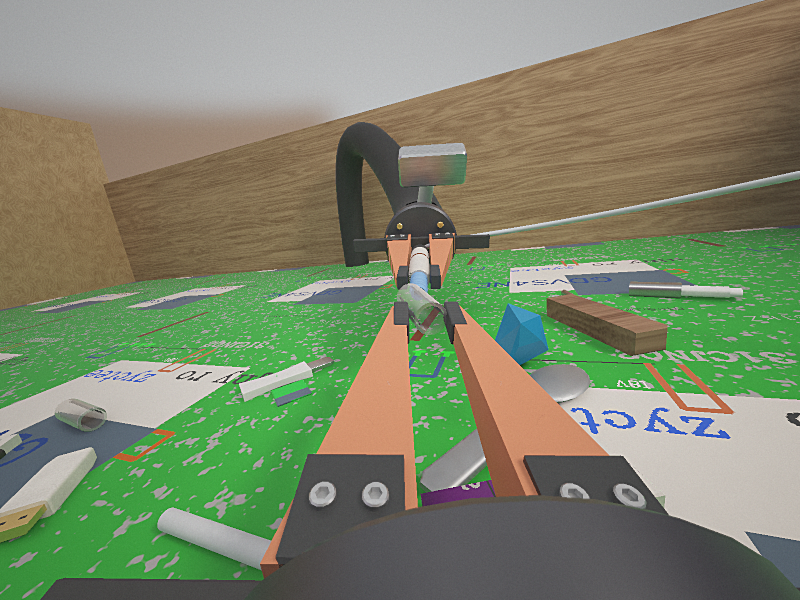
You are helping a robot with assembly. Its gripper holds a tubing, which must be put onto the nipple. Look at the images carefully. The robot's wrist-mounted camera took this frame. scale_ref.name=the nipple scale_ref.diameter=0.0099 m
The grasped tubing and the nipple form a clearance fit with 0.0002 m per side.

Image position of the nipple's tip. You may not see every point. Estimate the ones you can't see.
(418, 293)
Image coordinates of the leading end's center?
(409, 296)
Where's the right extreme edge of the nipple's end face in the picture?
(425, 294)
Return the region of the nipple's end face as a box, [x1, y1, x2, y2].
[411, 286, 425, 300]
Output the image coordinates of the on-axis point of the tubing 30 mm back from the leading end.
(428, 315)
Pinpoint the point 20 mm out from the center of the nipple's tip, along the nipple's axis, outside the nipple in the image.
(417, 309)
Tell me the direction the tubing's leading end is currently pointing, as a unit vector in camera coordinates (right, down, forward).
[-0.19, -0.26, 0.95]
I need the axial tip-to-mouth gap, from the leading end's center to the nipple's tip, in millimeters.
9.9 mm
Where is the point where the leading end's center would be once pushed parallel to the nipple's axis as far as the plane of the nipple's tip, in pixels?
(410, 289)
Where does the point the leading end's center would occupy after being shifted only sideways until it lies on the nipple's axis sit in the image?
(418, 301)
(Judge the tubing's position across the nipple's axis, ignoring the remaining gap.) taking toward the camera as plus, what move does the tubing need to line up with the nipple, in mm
-2.0 mm
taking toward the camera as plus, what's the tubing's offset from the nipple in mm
+2.0 mm
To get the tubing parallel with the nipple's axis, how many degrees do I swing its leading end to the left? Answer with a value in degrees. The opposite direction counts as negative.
-16
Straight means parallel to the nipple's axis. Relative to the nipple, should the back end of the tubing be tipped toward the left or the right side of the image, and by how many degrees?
Toward the left side, 16 degrees
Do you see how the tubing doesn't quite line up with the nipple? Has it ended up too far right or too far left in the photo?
It's ended up too far left.
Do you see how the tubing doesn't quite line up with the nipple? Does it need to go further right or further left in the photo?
It needs to go further right.
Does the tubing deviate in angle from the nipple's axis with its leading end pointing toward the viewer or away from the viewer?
Away
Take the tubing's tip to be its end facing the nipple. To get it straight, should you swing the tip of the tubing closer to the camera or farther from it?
closer
